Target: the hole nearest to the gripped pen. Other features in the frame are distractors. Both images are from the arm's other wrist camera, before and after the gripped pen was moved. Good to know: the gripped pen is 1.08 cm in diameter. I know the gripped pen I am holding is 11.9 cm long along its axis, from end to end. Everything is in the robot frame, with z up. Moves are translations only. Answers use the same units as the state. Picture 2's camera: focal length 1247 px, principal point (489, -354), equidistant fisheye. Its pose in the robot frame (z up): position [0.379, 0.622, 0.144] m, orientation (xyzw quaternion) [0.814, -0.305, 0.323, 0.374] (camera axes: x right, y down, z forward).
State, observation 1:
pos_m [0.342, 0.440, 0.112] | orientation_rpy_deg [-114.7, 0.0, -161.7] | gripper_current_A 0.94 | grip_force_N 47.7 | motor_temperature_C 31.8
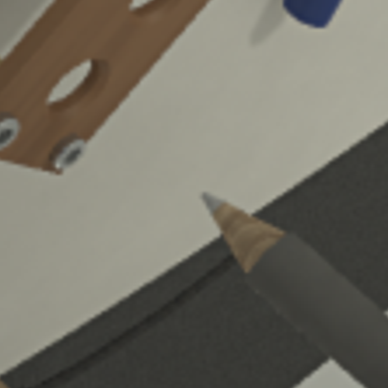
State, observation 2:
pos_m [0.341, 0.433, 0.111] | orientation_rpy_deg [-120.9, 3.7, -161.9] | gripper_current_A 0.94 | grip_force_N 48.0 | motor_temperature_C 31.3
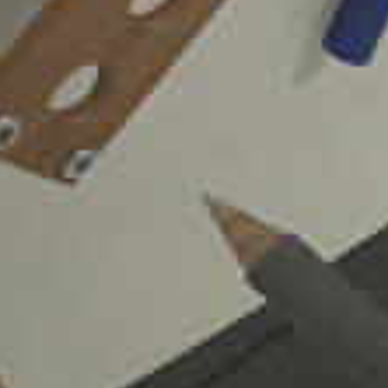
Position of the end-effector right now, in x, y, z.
[0.341, 0.433, 0.111]
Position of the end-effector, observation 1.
[0.342, 0.440, 0.112]
